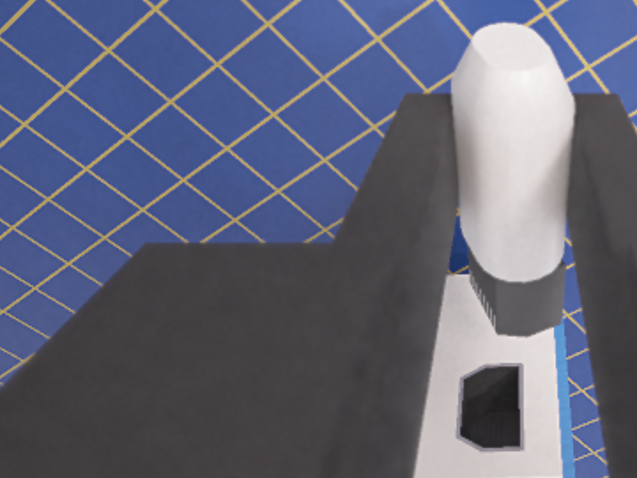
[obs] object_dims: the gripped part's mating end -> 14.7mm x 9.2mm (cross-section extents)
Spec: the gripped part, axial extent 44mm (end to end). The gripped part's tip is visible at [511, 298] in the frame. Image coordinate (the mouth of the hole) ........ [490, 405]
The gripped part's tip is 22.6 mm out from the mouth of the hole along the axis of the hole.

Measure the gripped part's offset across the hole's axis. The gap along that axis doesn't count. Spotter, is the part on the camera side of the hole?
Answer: No

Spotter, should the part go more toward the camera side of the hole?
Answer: Yes

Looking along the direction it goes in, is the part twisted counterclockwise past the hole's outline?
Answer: Yes.

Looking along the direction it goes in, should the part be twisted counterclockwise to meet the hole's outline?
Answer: No.

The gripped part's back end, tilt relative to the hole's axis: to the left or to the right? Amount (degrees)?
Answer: right, 3.3 degrees

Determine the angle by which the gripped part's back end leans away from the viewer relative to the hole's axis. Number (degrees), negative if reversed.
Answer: -4.6

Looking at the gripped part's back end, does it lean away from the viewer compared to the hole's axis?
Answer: no

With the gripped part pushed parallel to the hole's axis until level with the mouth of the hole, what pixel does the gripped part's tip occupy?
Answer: [520, 389]

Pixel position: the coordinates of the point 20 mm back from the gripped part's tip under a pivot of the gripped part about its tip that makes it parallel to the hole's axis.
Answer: [501, 196]
